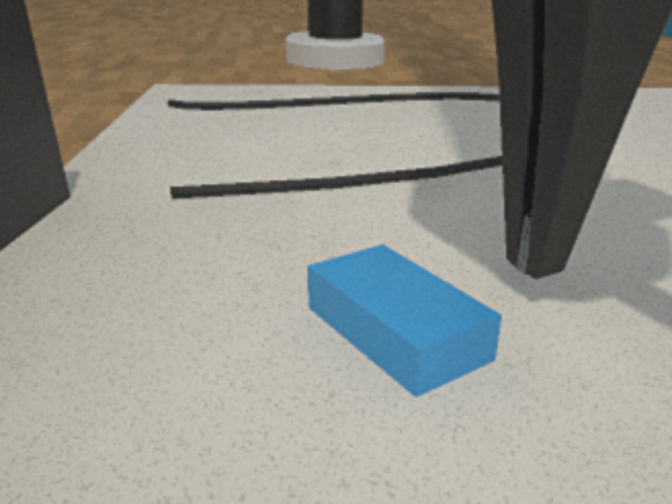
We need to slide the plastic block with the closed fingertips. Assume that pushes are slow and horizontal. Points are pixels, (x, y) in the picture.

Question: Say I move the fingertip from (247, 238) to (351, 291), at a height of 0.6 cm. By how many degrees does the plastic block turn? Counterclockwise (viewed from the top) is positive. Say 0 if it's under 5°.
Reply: 0
